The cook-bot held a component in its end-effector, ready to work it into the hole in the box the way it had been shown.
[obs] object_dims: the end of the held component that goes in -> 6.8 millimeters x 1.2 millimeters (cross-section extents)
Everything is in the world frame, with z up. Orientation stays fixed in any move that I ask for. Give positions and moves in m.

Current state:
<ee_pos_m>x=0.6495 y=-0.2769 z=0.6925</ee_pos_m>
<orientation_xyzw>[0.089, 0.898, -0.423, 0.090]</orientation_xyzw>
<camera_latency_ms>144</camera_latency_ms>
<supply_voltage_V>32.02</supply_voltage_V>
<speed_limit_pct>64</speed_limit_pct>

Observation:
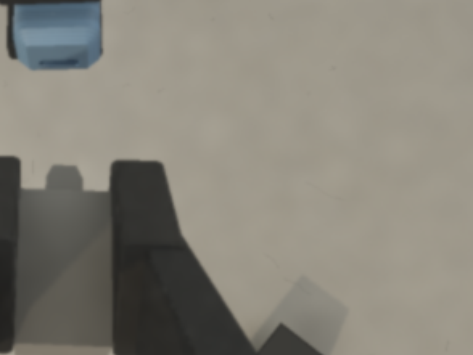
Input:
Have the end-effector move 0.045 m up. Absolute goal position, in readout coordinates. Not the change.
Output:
x=0.6495 y=-0.2769 z=0.7375
